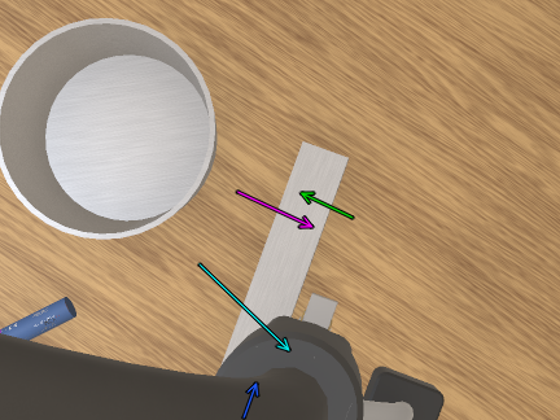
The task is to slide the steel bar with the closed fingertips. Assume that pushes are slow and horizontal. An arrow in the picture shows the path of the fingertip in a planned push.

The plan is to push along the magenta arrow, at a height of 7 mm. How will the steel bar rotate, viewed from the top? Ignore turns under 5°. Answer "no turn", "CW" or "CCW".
CW
